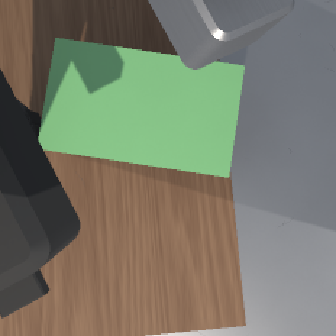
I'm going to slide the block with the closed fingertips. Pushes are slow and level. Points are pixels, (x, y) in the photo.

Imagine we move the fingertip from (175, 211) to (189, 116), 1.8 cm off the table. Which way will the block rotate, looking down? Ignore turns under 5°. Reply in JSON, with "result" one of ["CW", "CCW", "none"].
{"result": "CCW"}

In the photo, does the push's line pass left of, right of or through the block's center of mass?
Right of it

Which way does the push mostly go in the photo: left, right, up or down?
up
